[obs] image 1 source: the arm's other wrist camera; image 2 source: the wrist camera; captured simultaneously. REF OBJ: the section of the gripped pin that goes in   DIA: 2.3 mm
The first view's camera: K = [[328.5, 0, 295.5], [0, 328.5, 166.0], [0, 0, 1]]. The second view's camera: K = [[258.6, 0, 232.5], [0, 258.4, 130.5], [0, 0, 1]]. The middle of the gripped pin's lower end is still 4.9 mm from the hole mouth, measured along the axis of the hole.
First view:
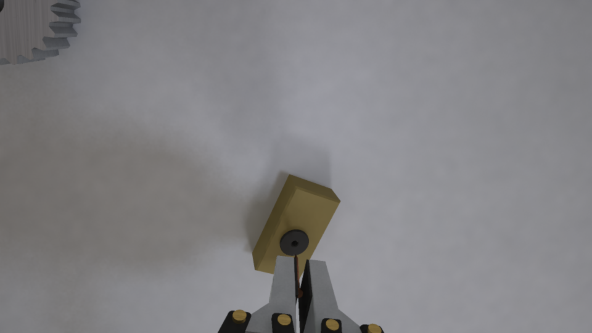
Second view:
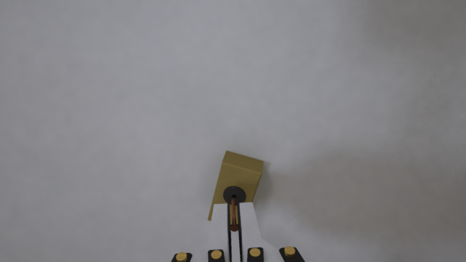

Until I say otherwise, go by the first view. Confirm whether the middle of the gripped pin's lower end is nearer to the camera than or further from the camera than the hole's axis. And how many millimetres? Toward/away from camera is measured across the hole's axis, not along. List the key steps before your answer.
The first view: tip at (295, 254), hole at (294, 243)
The second view: tip at (233, 197), hole at (234, 196)
Let g be the gap along the axis, d the offset away from the first view's camera, and s the offset to the right in the first view
s ≈ -1.5 mm
In the first view it looks 5.3 mm out along the axis: 0.6 g + 0.8 d + 0.01 s = 5.3
In the second view it looks 0.7 mm out along the axis: 0.64 g - 0.59 d + 0.48 s = 0.7
Solving: g = 4.9 mm, d = 2.9 mm
Answer: further, 2.9 mm
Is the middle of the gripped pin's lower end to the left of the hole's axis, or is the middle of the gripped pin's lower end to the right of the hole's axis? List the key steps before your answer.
Tip at (295, 254), hole at (294, 243)
Gap along the axis ≈ 4.9 mm
Pushed straight in, it lands at (293, 249)
Its miss has a component of 2.8 px to the left
Scale that way ≈ 1.9 px/mm
Offset = 2.8 / 1.9 = 1.5 mm
Answer: left
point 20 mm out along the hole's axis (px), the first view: (304, 268)
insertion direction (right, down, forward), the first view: [-0.22, -0.37, 0.90]
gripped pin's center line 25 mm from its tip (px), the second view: (234, 225)
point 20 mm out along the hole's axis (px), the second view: (229, 218)
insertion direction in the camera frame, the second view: [0.16, -0.42, 0.90]
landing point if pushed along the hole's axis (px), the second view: (234, 193)
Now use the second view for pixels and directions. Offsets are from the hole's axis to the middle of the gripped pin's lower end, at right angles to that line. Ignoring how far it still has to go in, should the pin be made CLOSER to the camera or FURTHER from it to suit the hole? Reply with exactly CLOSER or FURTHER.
FURTHER
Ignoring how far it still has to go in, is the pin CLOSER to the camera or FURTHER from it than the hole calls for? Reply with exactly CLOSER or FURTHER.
CLOSER
